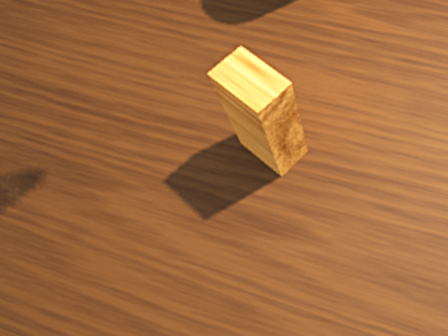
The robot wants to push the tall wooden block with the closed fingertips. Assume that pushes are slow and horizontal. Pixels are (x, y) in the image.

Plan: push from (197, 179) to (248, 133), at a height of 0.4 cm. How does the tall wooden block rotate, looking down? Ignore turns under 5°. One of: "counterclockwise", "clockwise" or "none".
clockwise
